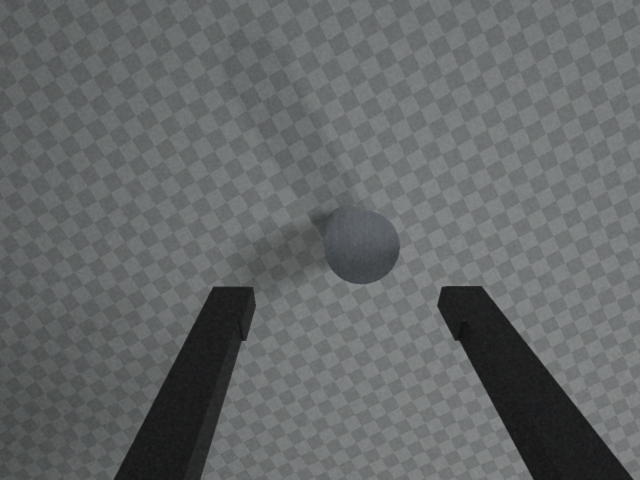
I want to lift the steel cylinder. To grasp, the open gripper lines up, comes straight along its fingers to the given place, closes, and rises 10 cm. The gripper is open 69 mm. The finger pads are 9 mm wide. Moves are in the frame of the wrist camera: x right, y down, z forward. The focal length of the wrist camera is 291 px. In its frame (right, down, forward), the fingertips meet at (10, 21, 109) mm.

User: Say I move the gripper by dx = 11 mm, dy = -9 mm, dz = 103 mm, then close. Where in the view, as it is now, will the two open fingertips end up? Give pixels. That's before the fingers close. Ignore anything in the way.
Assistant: (301, 257) and (395, 257)

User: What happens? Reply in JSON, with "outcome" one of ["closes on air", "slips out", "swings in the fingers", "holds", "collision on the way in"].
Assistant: {"outcome": "slips out"}

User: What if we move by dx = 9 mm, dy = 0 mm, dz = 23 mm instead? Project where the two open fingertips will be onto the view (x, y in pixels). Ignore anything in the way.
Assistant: (285, 286) and (436, 286)

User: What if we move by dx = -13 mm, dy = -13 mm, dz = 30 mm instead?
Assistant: (241, 257) and (386, 256)

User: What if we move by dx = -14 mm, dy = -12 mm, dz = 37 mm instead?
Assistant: (242, 258) and (380, 258)

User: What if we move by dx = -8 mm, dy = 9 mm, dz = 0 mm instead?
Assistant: (232, 319) and (416, 318)
